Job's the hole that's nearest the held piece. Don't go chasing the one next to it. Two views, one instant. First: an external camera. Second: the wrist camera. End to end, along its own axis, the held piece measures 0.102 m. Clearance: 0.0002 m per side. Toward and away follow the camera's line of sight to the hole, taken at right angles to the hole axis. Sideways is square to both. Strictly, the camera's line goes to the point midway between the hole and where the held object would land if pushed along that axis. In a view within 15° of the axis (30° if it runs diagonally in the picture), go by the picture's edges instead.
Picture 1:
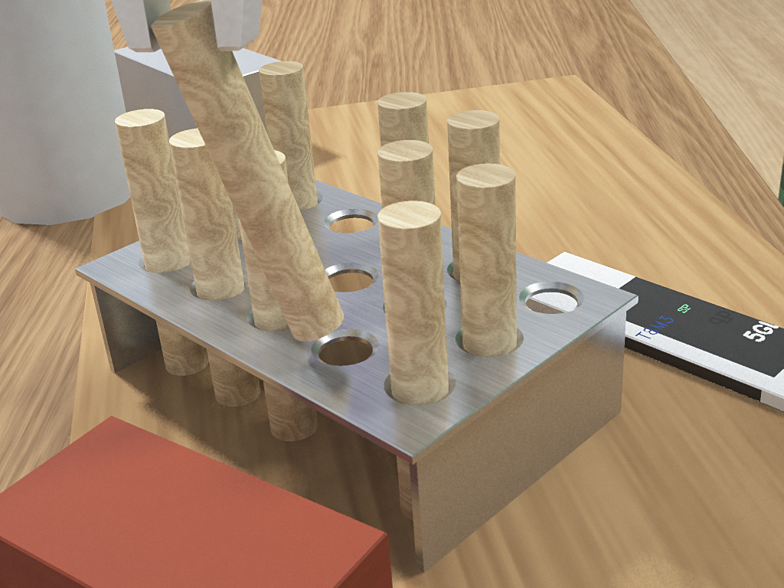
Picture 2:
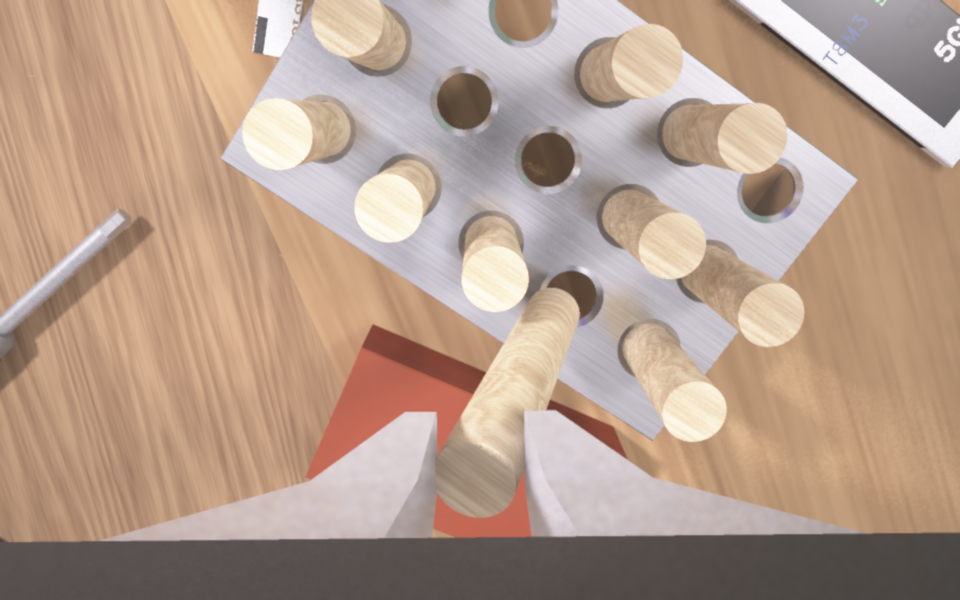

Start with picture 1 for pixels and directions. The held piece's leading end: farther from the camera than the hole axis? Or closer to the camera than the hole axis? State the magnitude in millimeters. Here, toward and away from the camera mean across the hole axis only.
0.8 mm closer

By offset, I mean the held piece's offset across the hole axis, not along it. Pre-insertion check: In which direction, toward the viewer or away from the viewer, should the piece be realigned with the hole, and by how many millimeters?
Away from the viewer, 0.8 mm

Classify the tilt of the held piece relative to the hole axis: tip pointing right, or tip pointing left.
Right

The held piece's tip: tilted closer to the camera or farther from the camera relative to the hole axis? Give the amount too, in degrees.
0°
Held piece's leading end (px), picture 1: [318, 324]
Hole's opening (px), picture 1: [345, 346]
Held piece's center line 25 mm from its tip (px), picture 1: [288, 257]
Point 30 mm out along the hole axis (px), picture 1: [336, 262]
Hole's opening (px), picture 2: [571, 297]
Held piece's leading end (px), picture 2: [552, 313]
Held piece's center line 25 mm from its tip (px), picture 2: [539, 341]
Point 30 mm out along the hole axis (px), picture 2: [583, 321]
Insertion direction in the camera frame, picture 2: [0.00, -0.23, 0.97]
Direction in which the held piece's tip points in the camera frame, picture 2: [0.24, -0.30, 0.92]
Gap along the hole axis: 9.8 mm
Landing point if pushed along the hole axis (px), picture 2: [549, 305]
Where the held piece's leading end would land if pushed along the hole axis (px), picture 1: [321, 350]
